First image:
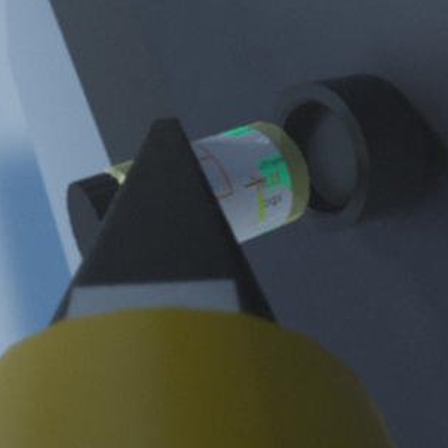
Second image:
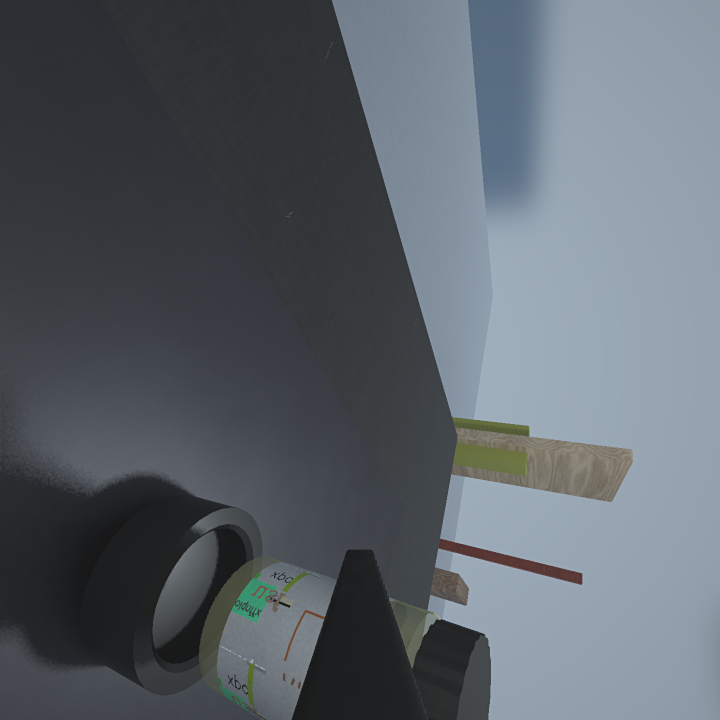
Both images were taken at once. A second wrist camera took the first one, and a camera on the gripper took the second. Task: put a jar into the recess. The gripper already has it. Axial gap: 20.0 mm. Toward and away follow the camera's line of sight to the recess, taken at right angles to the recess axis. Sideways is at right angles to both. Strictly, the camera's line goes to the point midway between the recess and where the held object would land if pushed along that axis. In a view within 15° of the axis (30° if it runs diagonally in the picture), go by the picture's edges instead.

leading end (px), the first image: [274, 171]
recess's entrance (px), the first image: [310, 159]
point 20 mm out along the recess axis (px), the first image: [268, 168]
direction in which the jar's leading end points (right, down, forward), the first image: [0.89, -0.28, 0.37]
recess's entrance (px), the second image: [209, 593]
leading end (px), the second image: [244, 617]
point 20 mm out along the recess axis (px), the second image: [252, 610]
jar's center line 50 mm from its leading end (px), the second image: [371, 676]
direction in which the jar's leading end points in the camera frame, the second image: [-0.86, 0.00, 0.51]
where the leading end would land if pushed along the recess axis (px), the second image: [201, 599]
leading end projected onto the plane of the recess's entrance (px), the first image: [317, 161]
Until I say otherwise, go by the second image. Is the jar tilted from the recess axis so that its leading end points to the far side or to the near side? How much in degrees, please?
far side, 6.5°
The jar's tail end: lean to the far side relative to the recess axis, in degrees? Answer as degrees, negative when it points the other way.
-6.5
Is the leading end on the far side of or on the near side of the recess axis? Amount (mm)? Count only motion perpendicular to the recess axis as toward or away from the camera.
near side, 2.9 mm
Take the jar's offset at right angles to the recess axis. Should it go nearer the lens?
No
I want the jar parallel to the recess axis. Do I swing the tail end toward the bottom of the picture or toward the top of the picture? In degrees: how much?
up, 1.4°
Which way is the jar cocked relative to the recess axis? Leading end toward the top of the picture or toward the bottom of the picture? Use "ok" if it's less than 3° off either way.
ok
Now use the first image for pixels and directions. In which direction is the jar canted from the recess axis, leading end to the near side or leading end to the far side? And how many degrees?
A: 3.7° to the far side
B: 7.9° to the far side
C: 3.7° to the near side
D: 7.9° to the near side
A
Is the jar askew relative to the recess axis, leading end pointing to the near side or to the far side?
far side
